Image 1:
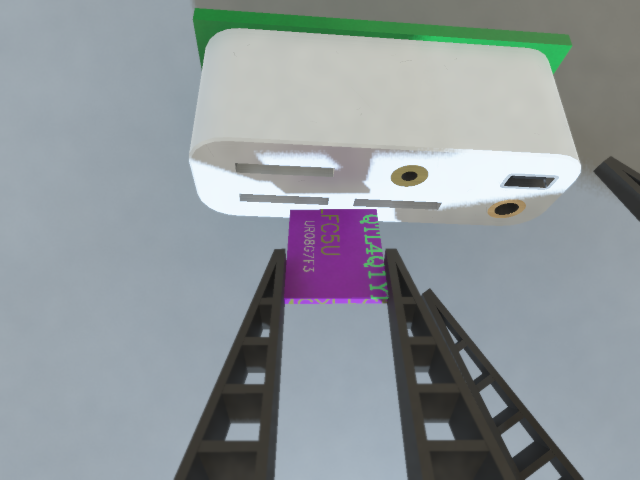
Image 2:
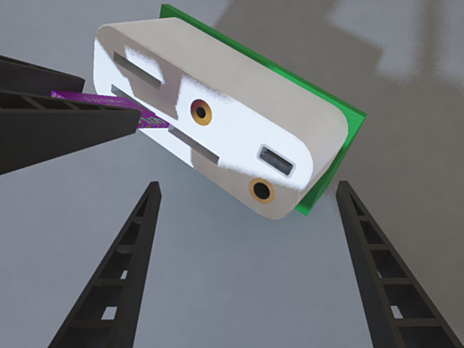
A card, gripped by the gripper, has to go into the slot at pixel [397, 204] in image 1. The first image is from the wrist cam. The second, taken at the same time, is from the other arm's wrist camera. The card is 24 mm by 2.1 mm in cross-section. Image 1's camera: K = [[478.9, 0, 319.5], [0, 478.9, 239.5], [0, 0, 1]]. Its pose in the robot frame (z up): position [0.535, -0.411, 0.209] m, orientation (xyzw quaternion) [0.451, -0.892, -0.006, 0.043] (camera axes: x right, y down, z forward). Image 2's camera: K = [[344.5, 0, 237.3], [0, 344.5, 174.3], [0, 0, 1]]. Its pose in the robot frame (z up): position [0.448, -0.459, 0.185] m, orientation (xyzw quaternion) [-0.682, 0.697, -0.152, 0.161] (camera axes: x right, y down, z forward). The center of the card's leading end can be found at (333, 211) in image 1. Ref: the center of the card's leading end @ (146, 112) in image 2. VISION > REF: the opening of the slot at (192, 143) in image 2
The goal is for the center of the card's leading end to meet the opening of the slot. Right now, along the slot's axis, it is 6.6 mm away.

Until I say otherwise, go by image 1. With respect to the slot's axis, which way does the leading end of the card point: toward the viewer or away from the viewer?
Away

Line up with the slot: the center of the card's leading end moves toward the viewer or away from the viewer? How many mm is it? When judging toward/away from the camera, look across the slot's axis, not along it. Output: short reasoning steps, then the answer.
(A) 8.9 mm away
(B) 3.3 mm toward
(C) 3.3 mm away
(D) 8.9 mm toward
Image 1: leading end at (333, 211), slot at (397, 204)
Image 2: leading end at (146, 112), slot at (192, 143)
Let g be the gap along the axis, d the offset away from image 1's camera, and s the offset to the right in image 1
s ≈ -18.4 mm
In image 1 it looks 0.3 mm out along the axis: 0.86 g + 0.52 d + 0.04 s = 0.3
In image 2 it looks -19.1 mm across the axis (down is positive): 0.74 d + 0.68 s = -19.1
Solving: g = 6.6 mm, d = -8.9 mm
Final answer: A

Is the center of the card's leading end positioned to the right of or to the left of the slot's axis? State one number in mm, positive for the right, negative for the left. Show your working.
Leading end at (333, 211), slot at (397, 204)
Gap along the axis ≈ 6.6 mm
Pushed straight in, it lands at (332, 191)
Its miss has a component of 63.5 px to the left
Scale that way ≈ 3.45 px/mm
Offset = 63.5 / 3.45 = 18.4 mm
Final answer: -18.4

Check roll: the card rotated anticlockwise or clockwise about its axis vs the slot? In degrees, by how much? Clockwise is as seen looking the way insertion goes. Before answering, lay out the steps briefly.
Across its leading end, its midline runs from (290, 211) to (376, 211)
Matched to the slot, that would run from (290, 208) to (375, 214)
So it's rolled about 5° anticlockwise
Final answer: Anticlockwise, 5°

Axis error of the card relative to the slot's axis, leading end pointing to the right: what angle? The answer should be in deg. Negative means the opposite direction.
-2

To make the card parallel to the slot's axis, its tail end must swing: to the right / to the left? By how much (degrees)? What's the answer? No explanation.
Left, 2°
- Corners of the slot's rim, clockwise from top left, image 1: (354, 198), (442, 202), (438, 209), (352, 206)
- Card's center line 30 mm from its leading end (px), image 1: (336, 294)
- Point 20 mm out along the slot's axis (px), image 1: (402, 265)
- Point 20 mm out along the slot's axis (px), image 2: (156, 162)
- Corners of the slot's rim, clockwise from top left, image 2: (169, 122), (219, 157), (216, 165), (167, 131)
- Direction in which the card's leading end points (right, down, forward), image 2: [0.43, -0.13, 0.89]
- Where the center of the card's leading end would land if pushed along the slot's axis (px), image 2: (158, 107)

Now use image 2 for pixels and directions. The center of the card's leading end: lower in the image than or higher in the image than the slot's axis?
Higher

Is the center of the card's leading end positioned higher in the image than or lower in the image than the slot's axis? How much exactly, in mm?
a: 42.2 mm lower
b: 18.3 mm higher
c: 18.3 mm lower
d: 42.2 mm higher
b
